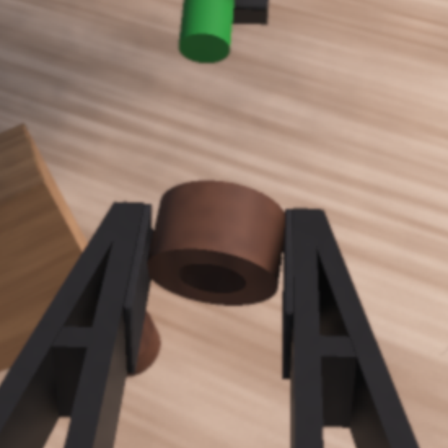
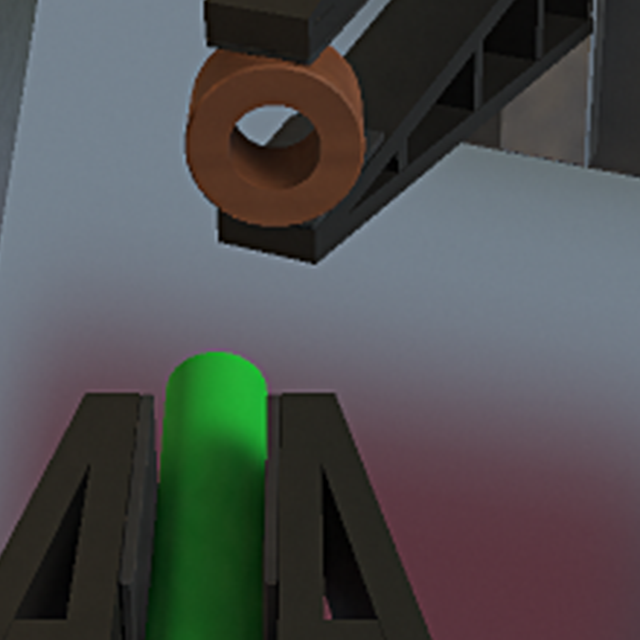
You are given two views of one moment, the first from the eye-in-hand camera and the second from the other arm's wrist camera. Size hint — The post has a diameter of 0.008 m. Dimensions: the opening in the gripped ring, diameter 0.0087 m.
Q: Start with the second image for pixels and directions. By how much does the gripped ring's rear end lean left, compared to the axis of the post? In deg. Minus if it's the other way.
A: -1.1
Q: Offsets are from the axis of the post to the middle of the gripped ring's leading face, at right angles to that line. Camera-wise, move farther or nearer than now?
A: Farther
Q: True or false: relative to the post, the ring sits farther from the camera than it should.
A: False
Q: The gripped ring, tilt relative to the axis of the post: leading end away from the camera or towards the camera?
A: towards
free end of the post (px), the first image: (204, 48)
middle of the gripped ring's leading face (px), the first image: (223, 211)
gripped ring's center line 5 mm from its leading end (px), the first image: (217, 246)
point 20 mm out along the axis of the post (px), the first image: (194, 164)
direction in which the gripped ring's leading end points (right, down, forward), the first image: [0.13, -0.77, 0.62]
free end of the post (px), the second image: (216, 392)
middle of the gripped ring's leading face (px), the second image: (274, 148)
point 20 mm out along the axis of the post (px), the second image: (223, 249)
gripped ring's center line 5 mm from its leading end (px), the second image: (275, 125)
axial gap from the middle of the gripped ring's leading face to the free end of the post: 29 mm
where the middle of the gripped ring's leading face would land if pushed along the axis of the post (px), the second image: (274, 341)
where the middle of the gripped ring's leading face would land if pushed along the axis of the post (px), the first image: (235, 31)
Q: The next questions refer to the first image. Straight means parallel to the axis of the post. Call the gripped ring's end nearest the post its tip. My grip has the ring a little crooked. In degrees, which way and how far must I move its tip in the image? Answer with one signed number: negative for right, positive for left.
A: 5.7°
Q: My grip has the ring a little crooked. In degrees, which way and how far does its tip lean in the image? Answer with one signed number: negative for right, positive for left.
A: -5.7°
